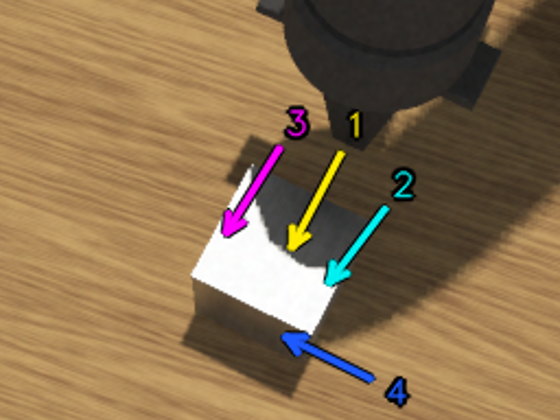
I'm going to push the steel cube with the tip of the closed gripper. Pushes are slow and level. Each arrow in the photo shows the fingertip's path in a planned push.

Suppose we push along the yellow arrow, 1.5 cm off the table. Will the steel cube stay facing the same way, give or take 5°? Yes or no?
Yes
